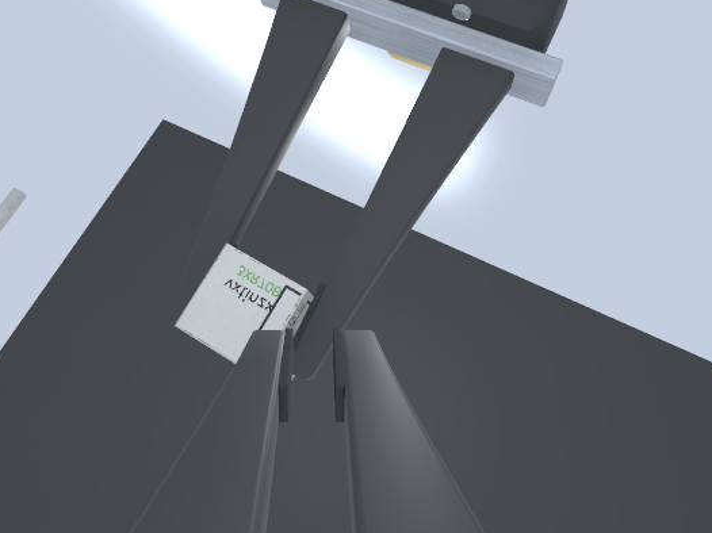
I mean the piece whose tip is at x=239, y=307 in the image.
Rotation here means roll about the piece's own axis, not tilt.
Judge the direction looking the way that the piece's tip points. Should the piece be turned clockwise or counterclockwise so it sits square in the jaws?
clockwise

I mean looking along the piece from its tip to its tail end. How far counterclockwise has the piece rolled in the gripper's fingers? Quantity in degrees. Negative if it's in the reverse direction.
-5

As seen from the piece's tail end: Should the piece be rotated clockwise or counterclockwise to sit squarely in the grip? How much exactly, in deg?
5° clockwise
